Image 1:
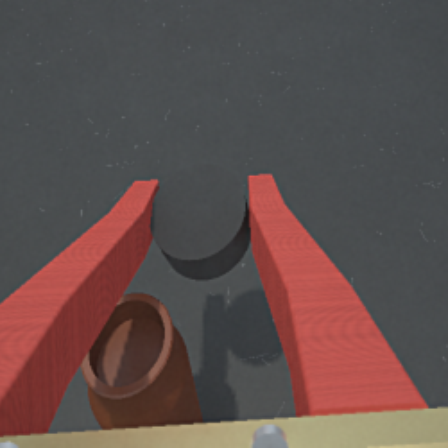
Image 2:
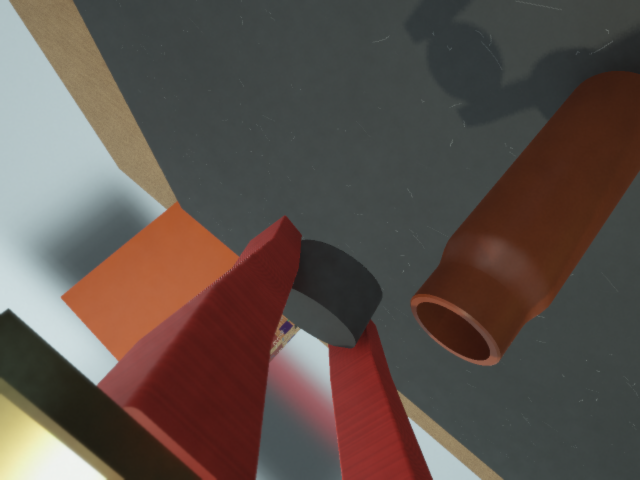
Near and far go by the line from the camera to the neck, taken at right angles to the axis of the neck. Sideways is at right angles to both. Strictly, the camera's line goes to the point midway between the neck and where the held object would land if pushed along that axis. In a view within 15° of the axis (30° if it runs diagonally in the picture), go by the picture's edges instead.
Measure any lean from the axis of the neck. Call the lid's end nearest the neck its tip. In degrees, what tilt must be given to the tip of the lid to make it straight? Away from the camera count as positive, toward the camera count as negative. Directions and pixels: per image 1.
-5°

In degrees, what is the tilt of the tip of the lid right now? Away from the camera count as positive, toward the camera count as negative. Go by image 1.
+5°

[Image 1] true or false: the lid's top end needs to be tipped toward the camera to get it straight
false

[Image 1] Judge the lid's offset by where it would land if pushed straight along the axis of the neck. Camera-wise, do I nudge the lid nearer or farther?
nearer

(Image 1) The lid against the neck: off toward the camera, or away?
away

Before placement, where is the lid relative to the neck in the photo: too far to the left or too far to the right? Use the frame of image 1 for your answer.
It's too far to the right.

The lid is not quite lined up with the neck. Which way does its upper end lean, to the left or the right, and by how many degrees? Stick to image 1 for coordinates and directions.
To the left, 9°

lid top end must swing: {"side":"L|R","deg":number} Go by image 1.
{"side":"R","deg":9}

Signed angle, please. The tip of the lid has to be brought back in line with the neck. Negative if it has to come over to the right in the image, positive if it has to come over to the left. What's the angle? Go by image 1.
9°
